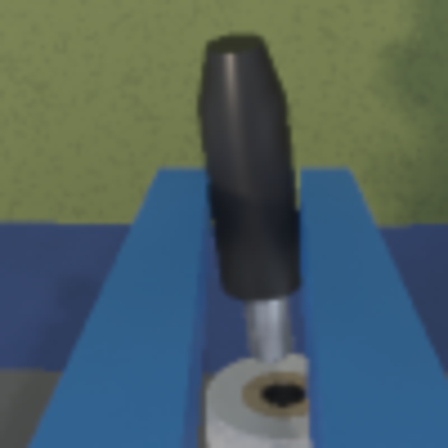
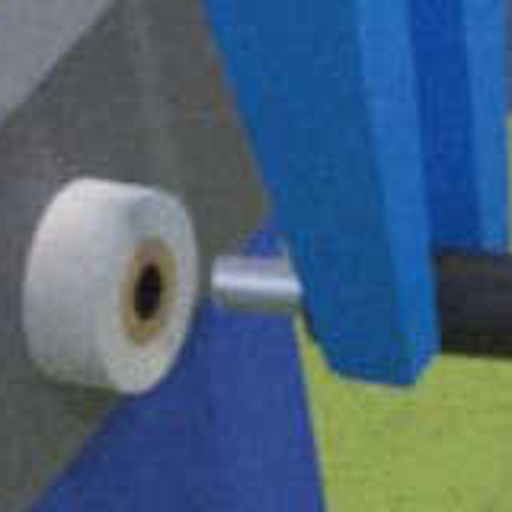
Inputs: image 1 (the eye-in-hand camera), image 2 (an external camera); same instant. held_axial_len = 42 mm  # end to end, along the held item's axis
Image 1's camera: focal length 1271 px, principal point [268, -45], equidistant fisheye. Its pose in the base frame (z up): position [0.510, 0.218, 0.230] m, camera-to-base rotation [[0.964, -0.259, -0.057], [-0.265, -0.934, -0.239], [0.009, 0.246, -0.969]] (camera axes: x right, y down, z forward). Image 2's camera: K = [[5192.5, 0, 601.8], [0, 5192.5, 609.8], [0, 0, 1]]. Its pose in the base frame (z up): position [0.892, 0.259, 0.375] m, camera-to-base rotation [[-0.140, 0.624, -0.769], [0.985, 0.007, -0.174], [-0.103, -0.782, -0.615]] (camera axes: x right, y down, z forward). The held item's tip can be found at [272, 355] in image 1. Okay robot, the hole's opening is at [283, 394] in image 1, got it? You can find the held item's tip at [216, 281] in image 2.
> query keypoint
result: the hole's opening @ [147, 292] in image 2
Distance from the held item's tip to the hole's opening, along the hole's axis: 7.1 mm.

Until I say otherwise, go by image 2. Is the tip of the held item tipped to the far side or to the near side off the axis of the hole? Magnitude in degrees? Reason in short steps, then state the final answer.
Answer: Tip at [216, 281]
20 mm back along its center line: [408, 297]
If it were straight, that would be at [400, 313]
The difference has a component of 6.7 px to the far side
At about 4.4 px/mm, that's 6.7 / 4.4 = 1.5 mm
Its tail end leans asin(1.5 / 20) = 4° that way, so its tip points to the near side
=> Near side, 4°
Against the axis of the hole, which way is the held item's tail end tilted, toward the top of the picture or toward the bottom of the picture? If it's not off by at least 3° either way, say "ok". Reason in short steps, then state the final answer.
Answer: Tip at [216, 281]
20 mm back along its center line: [408, 297]
If it were straight, that would be at [400, 313]
The difference has a component of 16.5 px toward the top of the picture
At about 10.45 px/mm, that's 16.5 / 10.45 = 1.6 mm
Its tail end leans asin(1.6 / 20) = 5° that way, so its tip points toward the bottom of the picture
=> Up
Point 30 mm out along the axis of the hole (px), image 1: [286, 185]
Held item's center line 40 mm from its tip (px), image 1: [236, 57]
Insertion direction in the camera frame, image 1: [-0.01, 0.97, 0.25]
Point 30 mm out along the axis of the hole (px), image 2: [423, 340]
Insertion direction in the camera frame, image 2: [-0.91, -0.18, 0.38]
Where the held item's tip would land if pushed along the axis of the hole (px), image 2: [152, 270]
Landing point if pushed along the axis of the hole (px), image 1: [271, 401]
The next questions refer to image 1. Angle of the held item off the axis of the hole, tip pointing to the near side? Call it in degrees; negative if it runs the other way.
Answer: -1
